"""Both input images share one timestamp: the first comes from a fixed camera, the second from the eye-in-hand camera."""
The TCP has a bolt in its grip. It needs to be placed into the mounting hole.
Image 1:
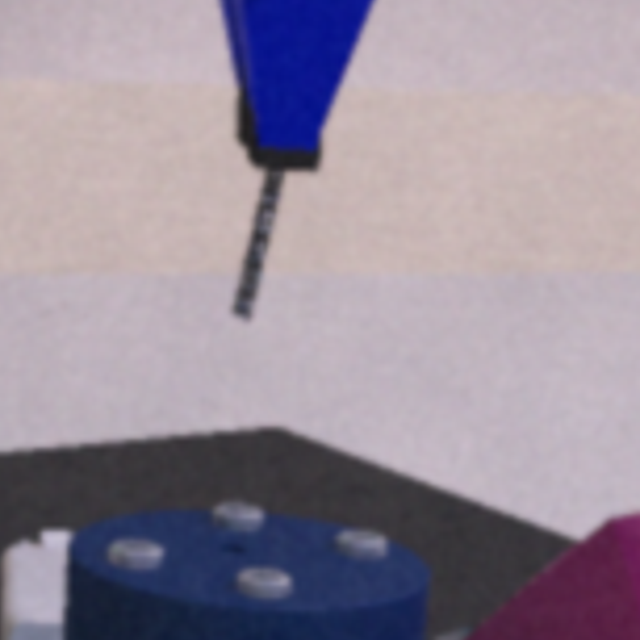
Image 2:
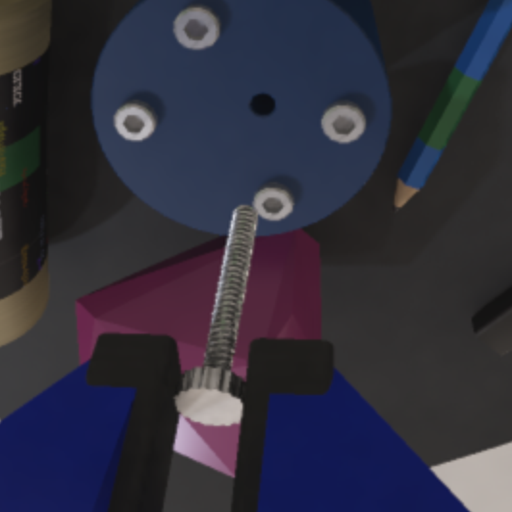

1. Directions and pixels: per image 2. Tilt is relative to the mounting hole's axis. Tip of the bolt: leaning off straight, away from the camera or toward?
Toward
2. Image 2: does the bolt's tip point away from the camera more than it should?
no
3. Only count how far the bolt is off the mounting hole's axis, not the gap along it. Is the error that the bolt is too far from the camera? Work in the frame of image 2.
No
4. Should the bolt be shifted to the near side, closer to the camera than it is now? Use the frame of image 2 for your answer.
No
